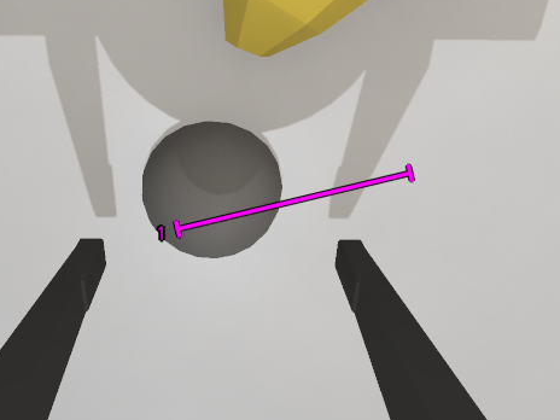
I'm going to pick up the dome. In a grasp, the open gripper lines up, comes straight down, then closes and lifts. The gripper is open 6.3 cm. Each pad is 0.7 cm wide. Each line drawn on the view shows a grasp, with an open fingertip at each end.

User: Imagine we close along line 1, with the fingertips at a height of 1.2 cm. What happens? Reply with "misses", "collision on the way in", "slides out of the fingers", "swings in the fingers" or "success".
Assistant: collision on the way in
